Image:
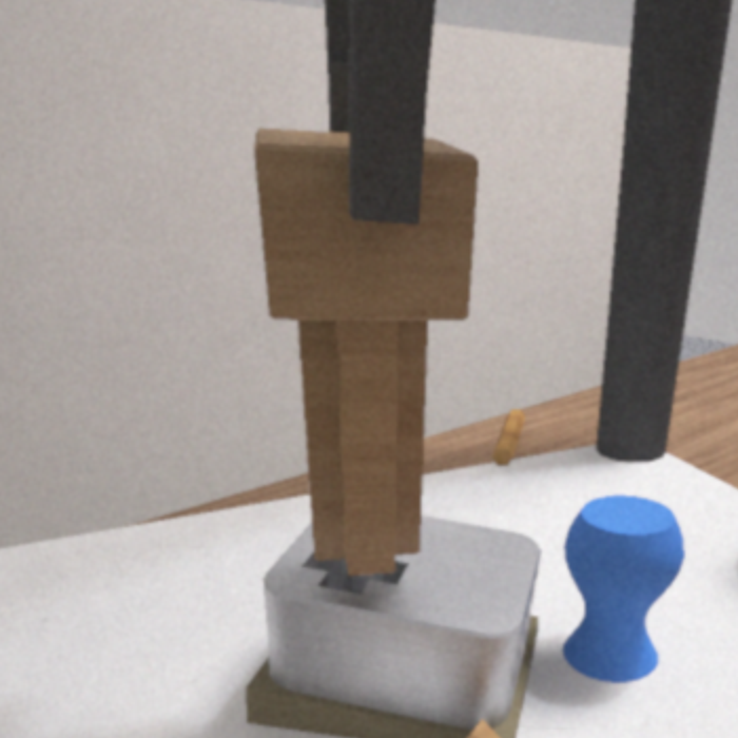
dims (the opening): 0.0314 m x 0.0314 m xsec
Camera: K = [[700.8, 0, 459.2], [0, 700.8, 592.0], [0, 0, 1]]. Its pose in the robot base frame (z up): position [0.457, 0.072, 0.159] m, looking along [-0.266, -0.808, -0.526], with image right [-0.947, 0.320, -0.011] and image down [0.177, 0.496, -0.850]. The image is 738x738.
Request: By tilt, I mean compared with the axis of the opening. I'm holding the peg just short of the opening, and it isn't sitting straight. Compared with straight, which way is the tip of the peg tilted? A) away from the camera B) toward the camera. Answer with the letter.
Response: A
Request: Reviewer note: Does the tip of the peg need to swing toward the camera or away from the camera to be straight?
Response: The tip needs to swing 3° toward the camera.
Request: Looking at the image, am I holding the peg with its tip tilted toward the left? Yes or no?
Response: No
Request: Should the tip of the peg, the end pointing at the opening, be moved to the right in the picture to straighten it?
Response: No
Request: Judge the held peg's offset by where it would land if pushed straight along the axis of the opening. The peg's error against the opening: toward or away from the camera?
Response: Toward
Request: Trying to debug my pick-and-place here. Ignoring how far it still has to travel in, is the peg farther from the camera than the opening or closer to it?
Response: Closer
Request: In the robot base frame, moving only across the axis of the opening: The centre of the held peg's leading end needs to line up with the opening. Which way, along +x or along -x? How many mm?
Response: +x, 1 mm
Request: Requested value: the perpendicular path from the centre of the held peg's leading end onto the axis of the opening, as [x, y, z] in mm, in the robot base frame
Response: [1.4, -7.3, 0.5]
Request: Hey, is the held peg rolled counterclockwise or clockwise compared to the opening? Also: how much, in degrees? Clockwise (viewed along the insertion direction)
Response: counterclockwise, 25 degrees
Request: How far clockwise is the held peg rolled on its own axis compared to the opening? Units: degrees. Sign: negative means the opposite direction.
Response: -25
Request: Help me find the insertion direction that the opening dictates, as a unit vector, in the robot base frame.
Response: [0.09, -0.05, -0.99]
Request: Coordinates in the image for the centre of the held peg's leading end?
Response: (365, 547)
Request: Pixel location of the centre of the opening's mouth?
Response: (356, 564)
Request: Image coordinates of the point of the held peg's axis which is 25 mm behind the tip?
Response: (364, 472)
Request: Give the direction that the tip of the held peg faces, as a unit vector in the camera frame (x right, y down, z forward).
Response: [-0.06, 0.81, 0.59]
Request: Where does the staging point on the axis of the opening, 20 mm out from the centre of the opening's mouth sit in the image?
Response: (356, 508)
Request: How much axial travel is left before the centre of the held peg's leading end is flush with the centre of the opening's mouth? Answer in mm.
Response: 10 mm
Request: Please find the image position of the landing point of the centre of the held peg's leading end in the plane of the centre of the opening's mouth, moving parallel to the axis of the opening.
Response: (365, 576)
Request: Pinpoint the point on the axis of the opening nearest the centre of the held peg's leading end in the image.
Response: (356, 536)
